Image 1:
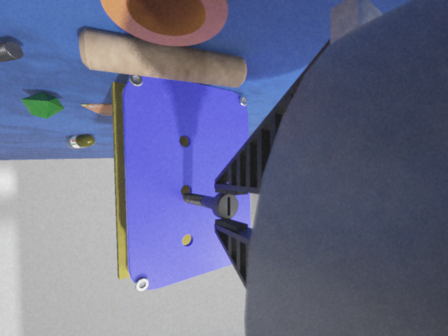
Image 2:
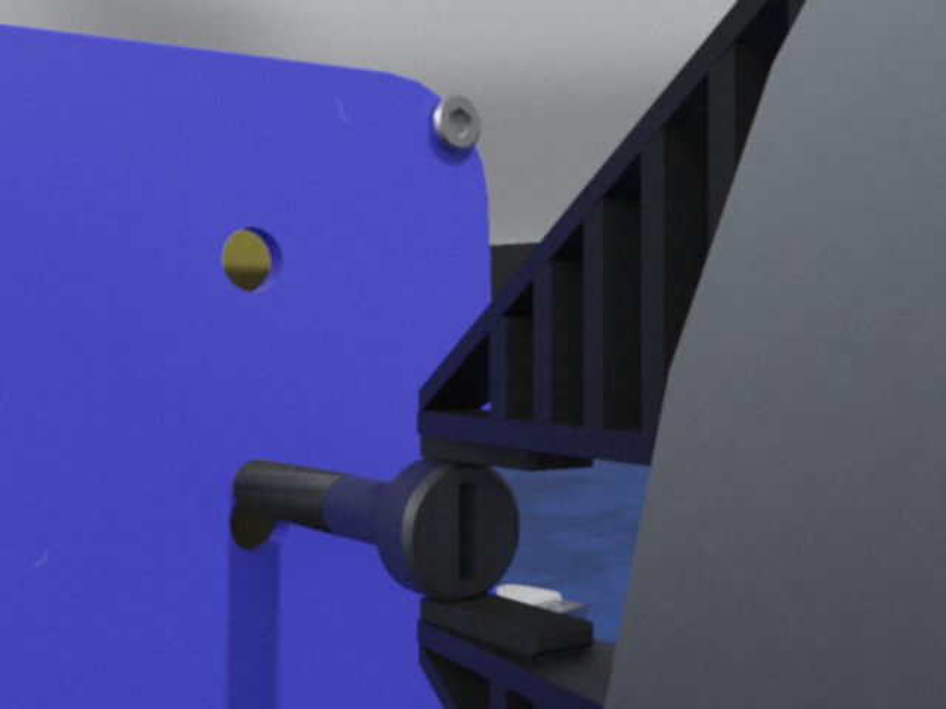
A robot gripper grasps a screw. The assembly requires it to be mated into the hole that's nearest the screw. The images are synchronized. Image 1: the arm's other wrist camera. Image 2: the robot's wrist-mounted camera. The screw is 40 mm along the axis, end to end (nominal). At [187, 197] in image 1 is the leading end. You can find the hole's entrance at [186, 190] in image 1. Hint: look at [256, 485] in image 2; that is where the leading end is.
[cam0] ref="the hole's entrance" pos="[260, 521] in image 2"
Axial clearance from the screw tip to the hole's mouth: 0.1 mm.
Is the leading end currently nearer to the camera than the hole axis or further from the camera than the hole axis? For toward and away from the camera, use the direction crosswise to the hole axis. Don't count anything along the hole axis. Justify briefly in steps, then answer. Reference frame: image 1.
Image 1: leading end at [187, 197], hole at [186, 190]
Image 2: leading end at [256, 485], hole at [260, 521]
Let g be the gap along the axis, d the offset away from image 1's camera, and s the offset downward in image 1
s ≈ 3.7 mm
In image 1 it looks 1.1 mm out along the axis: 0.43 g + 0.9 d - 0.03 s = 1.1
In image 2 it looks -1.5 mm out along the axis: 0.43 g - 0.9 d - 0.1 s = -1.5
Solving: g = 0.1 mm, d = 1.3 mm
=> Further

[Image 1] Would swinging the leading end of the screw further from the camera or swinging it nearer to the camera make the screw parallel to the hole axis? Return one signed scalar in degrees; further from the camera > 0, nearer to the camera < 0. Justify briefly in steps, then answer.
If it were straight, the screw would be seen about 26° from end-on
It's seen about 26° from end-on
Its tail end leans 26 - 26 = 0°
=> 0
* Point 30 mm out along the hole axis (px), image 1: [214, 195]
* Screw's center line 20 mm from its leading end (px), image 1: [205, 201]
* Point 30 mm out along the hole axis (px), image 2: [405, 561]
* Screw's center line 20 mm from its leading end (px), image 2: [346, 505]
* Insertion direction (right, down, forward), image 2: [-0.57, 0.00, 0.82]
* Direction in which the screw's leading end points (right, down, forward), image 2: [-0.57, 0.00, 0.82]
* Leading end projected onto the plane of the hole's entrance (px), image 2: [255, 485]
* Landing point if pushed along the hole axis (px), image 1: [187, 197]
